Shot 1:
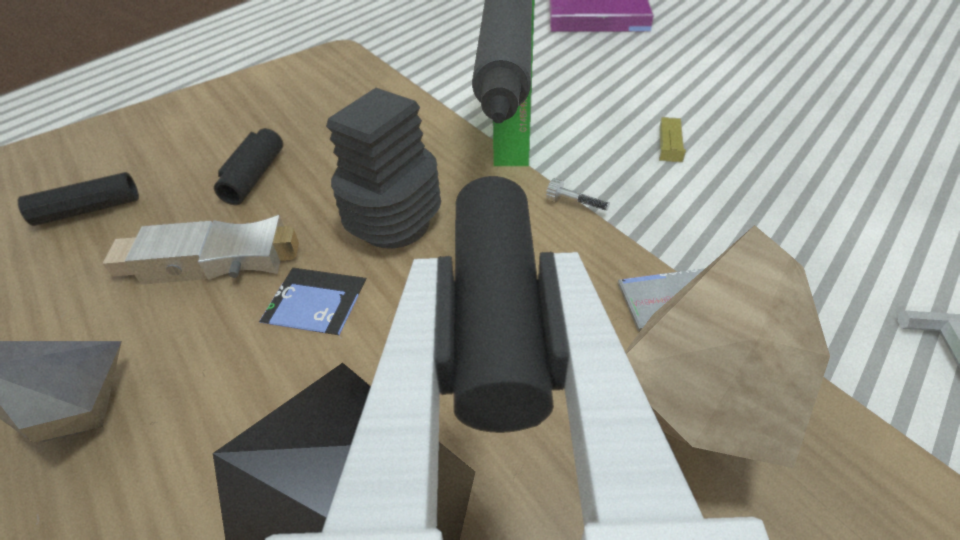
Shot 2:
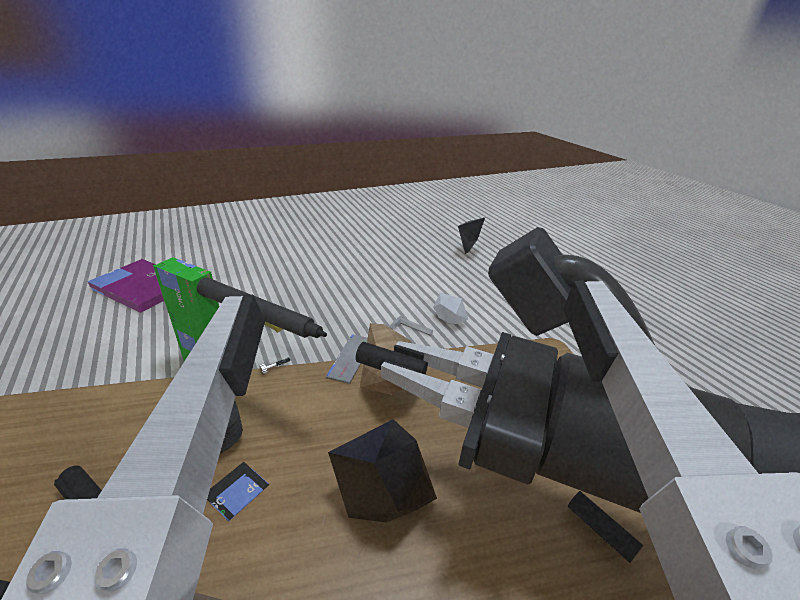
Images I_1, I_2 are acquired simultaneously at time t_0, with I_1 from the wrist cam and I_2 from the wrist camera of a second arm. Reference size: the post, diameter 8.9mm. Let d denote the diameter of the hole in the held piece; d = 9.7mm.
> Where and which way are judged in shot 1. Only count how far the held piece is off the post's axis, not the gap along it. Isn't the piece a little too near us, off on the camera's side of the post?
No
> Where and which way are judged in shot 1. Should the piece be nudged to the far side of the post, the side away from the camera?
No
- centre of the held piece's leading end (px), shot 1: [491, 204]
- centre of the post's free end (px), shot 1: [498, 118]
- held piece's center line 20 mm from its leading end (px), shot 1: [496, 287]
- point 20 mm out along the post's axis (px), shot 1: [493, 176]
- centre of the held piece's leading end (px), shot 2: [360, 351]
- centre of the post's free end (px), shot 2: [325, 335]
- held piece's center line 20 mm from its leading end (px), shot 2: [390, 361]
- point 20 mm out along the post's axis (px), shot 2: [352, 345]
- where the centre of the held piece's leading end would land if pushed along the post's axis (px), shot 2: [325, 337]
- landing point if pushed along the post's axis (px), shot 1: [498, 126]
